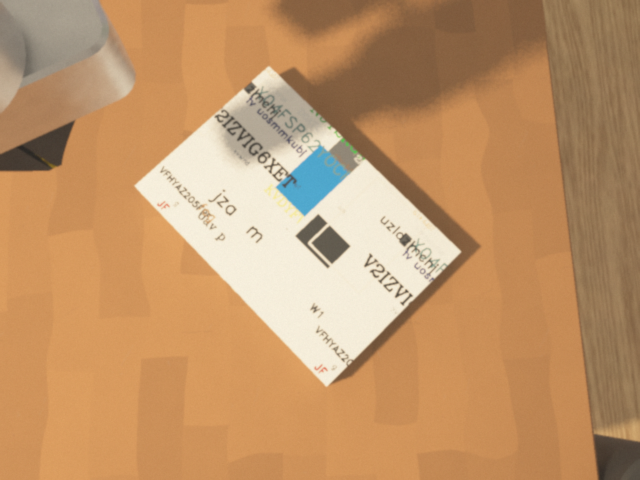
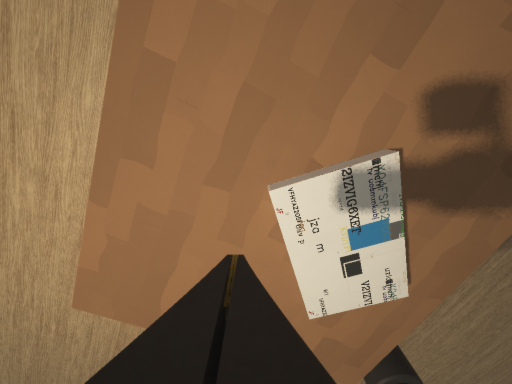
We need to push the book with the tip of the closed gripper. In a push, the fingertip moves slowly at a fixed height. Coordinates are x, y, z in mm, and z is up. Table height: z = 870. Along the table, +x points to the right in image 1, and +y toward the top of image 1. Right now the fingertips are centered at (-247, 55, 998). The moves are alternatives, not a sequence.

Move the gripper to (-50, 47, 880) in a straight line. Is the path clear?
No.

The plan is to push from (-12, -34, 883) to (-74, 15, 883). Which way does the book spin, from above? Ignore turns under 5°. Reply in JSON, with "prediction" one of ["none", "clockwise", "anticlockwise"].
{"prediction": "none"}

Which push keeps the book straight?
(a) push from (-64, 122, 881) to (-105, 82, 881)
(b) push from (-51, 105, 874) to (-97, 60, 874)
(b)

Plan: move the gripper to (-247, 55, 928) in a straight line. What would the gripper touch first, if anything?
Nothing

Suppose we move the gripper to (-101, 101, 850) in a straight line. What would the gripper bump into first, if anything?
The book
